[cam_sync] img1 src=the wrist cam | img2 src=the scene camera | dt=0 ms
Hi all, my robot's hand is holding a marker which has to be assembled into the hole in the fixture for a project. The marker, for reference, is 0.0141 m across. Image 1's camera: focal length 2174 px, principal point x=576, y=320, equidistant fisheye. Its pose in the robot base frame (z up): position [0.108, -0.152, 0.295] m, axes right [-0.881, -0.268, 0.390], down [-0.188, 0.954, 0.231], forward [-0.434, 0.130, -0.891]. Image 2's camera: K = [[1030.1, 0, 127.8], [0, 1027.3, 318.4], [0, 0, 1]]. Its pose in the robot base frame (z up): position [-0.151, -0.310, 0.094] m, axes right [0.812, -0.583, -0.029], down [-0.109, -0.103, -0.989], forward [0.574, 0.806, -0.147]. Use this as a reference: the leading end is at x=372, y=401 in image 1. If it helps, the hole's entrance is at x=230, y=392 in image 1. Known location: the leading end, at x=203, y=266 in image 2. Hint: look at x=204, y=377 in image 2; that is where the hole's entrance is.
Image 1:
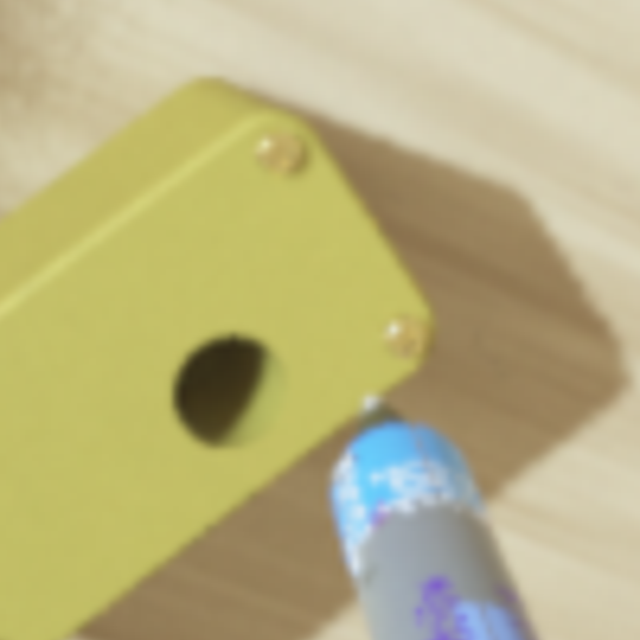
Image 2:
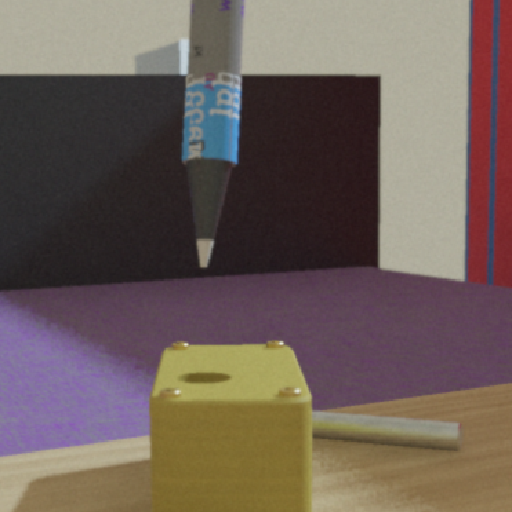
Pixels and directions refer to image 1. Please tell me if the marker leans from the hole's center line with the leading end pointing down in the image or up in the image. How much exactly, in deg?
up, 3°

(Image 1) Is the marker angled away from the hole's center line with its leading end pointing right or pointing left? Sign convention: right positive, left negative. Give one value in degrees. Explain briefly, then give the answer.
Leading end at x=372, y=401
50 mm back along its center line: x=432, y=577
If it were straight, that would be at x=536, y=543
The difference has a component of 101.3 px left
At about 10.13 px/mm, that's 101.3 / 10.13 = 10.0 mm
Its back end leans asin(10.0 / 50) = 12° that way, so its leading end points right
=> 12

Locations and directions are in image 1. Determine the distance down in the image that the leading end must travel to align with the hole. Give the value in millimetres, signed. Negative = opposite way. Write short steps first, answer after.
Leading end at x=372, y=401, hole at x=230, y=392
Gap along the axis ≈ 31.7 mm
Pushed straight in, it lands at x=296, y=335
Its miss has a component of 49.0 px up in the image
Scale that way ≈ 7.57 px/mm
Offset = 49.0 / 7.57 = 6.5 mm
=> 6.5
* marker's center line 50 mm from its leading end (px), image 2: x=213, y=76
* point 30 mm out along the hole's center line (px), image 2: x=202, y=269
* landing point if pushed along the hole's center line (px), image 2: x=205, y=386

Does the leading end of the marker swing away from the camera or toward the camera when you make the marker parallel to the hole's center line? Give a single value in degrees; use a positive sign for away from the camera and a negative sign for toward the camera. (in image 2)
11

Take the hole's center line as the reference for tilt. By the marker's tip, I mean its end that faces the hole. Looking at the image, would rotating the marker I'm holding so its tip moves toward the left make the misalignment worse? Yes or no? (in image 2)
Yes

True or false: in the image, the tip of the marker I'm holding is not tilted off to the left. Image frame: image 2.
False
